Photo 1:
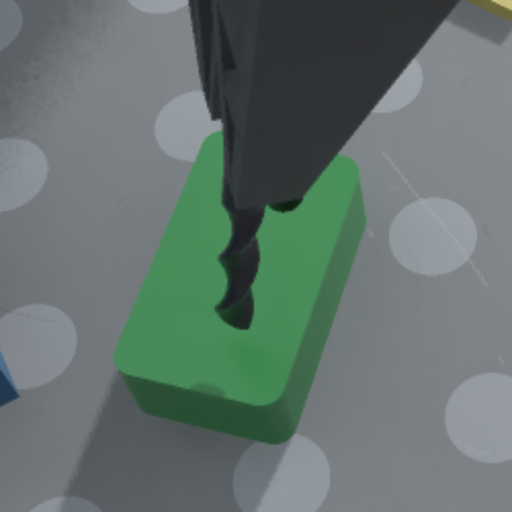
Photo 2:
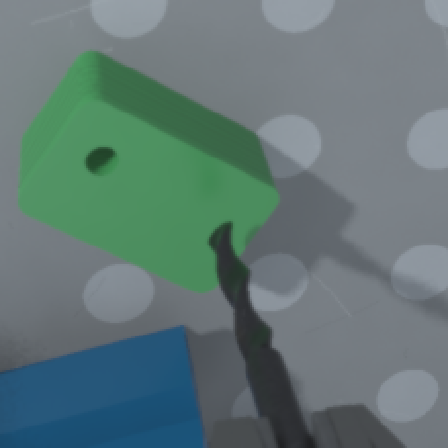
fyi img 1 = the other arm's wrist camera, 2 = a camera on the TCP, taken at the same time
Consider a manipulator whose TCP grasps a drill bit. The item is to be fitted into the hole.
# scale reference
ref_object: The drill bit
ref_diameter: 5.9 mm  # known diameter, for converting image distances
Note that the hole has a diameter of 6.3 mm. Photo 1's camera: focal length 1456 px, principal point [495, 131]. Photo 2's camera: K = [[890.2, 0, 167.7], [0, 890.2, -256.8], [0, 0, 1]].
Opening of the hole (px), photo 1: [284, 195]
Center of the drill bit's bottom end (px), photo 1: [233, 318]
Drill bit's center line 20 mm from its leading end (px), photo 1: [239, 250]
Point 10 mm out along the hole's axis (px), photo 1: [276, 163]
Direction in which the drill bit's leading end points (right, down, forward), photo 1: [-0.19, 0.58, 0.80]
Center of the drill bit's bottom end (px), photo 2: [220, 233]
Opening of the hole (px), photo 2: [102, 161]
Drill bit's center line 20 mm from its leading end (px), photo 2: [244, 304]
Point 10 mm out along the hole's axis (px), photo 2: [105, 200]
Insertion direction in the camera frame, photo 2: [-0.13, -0.23, 0.96]
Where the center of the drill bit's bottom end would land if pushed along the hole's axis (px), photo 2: [215, 210]
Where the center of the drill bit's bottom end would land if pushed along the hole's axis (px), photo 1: [239, 334]

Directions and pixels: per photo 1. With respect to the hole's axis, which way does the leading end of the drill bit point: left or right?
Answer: Left

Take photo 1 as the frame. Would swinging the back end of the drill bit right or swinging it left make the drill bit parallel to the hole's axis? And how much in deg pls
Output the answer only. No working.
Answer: 11° left

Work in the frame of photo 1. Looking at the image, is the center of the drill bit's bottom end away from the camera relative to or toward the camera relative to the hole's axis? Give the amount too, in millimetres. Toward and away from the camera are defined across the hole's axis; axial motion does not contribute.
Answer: 22 mm toward

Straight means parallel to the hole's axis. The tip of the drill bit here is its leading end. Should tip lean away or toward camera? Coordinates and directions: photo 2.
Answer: toward

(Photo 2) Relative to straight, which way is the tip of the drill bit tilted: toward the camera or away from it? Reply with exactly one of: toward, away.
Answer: away
